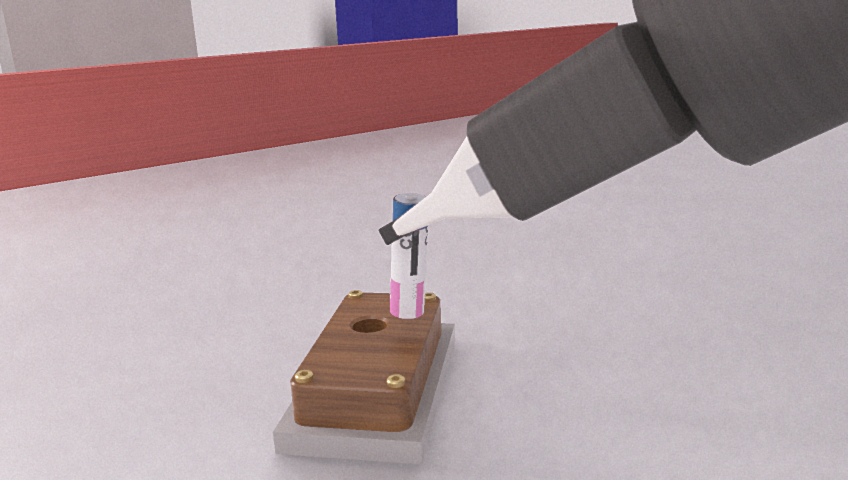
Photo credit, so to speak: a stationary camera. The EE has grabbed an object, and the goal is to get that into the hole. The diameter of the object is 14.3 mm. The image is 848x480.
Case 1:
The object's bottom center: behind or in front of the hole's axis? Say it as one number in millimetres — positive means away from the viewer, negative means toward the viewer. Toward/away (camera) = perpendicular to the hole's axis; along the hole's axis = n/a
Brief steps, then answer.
Bottom at [406, 311], hole at [369, 323]
Gap along the axis ≈ 8.7 mm
Pushed straight in, it lands at [407, 330]
Its miss has a component of 8.9 px toward the viewer
Scale that way ≈ 1.02 px/mm
Offset = 8.9 / 1.02 = 8.7 mm
Final answer: -8.7
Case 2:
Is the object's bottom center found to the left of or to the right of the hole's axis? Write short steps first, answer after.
Bottom at [406, 311], hole at [369, 323]
Gap along the axis ≈ 8.7 mm
Pushed straight in, it lands at [407, 330]
Its miss has a component of 37.9 px to the right
Scale that way ≈ 2.34 px/mm
Offset = 37.9 / 2.34 = 16.2 mm
Final answer: Right
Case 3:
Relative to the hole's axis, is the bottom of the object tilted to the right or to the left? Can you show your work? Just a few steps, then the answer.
Bottom at [406, 311]
50 mm back along its center line: [411, 198]
If it were straight, that would be at [401, 196]
The difference has a component of 9.7 px to the right
At about 2.53 px/mm, that's 9.7 / 2.53 = 3.8 mm
Its tail end leans asin(3.8 / 50) = 4° that way, so its bottom points to the left
Final answer: Left
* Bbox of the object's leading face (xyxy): [389, 303, 423, 319]
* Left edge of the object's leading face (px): [389, 311]
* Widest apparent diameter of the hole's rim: 34 px
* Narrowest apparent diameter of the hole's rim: 15 px
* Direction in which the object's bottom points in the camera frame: [-0.04, 0.93, 0.37]
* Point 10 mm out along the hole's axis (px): [368, 302]
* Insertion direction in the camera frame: [0.04, 0.94, 0.33]
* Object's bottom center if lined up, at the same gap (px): [368, 305]
